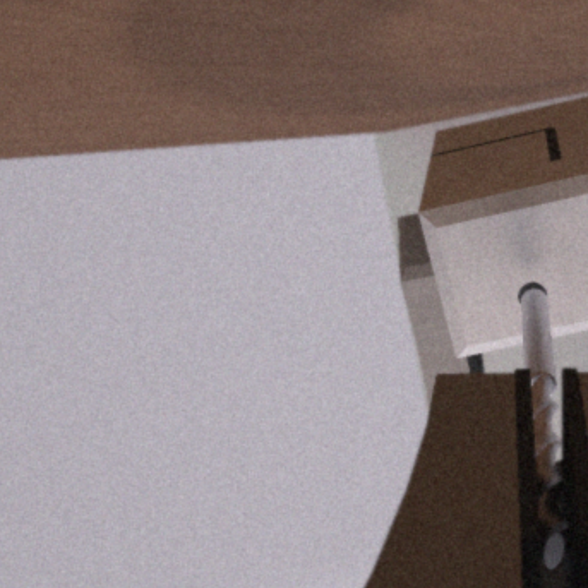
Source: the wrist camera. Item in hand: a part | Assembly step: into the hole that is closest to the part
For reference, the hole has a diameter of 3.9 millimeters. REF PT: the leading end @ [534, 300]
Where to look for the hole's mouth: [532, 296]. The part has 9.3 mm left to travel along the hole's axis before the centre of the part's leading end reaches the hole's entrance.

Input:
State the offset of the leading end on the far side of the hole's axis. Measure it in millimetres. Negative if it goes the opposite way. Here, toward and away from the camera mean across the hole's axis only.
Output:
-2.6

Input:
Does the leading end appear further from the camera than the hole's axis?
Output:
No
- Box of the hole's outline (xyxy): [518, 282, 547, 310]
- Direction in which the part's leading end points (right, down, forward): [0.00, -0.37, 0.93]
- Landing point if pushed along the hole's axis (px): [532, 277]
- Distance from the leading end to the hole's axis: 2.6 mm
